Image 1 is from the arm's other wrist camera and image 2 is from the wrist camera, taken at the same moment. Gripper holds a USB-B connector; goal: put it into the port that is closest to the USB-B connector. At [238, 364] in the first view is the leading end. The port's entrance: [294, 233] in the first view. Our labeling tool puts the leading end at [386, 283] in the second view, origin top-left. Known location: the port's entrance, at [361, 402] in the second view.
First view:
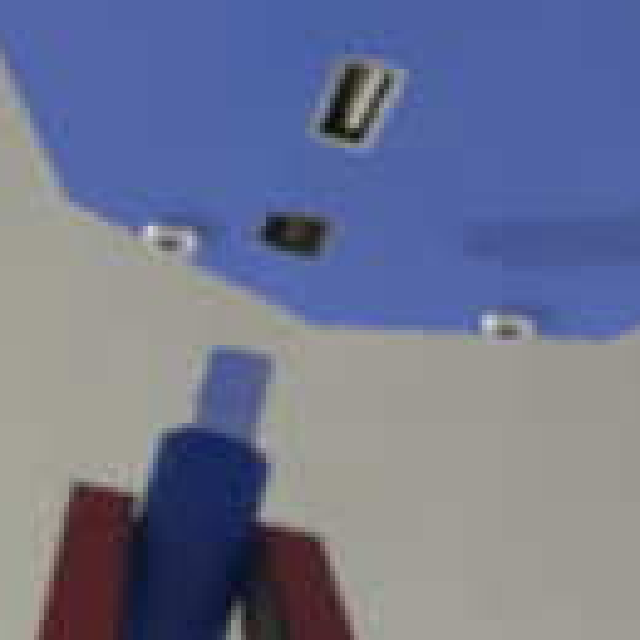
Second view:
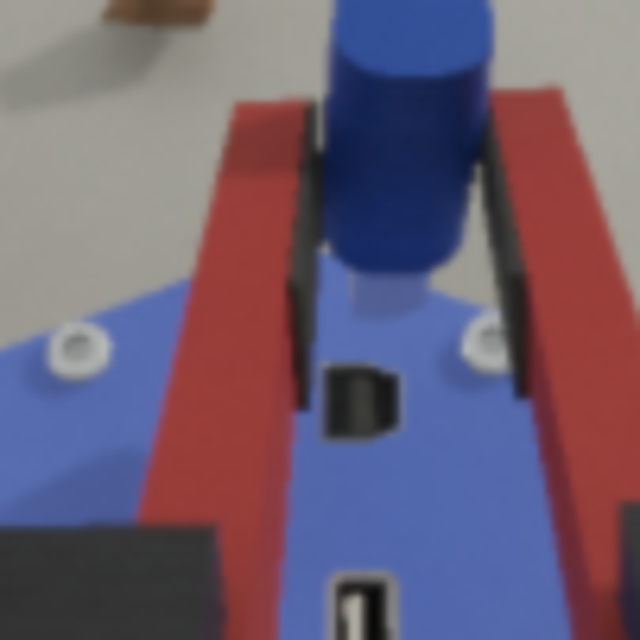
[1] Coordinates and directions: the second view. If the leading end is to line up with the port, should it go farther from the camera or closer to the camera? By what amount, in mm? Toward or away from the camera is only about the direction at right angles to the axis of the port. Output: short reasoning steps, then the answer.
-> The second view: leading end at [386, 283], port at [361, 402]
The first view: leading end at [238, 364], port at [294, 233]
Let g be the gap along the axis, d the offset away from the second view's camera, and s the offset to the right in the second view
s ≈ 3.7 mm
In the second view it looks 11.3 mm out along the axis: 0.39 g + 0.92 d - 0.02 s = 11.3
In the first view it looks 16.2 mm out along the axis: 0.82 g + 0.57 d - 0.05 s = 16.2
Solving: g = 16.1 mm, d = 5.5 mm
=> 5.5 mm closer
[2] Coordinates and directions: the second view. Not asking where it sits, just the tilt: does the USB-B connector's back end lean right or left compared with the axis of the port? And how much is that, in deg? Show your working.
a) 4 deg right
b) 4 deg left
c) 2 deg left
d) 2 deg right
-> Leading end at [386, 283]
30 mm back along its center line: [403, 119]
If it were straight, that would be at [375, 119]
The difference has a component of 27.6 px right
At about 12.06 px/mm, that's 27.6 / 12.06 = 2.3 mm
Its back end leans asin(2.3 / 30) = 4° that way, so its leading end points left
=> a
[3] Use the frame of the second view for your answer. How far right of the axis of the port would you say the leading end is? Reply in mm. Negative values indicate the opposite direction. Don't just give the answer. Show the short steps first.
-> Leading end at [386, 283], port at [361, 402]
Gap along the axis ≈ 16.3 mm
Pushed straight in, it lands at [391, 352]
Its miss has a component of 35.1 px right
Scale that way ≈ 9.54 px/mm
Offset = 35.1 / 9.54 = 3.7 mm
=> 3.7
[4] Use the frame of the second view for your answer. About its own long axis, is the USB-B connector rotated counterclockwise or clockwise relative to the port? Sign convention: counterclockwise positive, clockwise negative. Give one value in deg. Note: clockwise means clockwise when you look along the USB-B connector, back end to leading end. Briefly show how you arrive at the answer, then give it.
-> Across its leading end, its midline runs from [349, 283] to [424, 282]
Matched to the port, that would run from [349, 282] to [424, 283]
So it's rolled about 1° counterclockwise
=> 1
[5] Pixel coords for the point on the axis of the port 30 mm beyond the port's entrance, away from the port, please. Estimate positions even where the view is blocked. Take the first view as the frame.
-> [259, 456]
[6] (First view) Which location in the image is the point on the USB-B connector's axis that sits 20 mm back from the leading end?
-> [198, 516]
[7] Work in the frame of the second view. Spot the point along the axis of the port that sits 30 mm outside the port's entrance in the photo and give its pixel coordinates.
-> [346, 271]
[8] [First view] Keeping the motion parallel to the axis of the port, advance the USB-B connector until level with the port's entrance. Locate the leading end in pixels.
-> [257, 251]
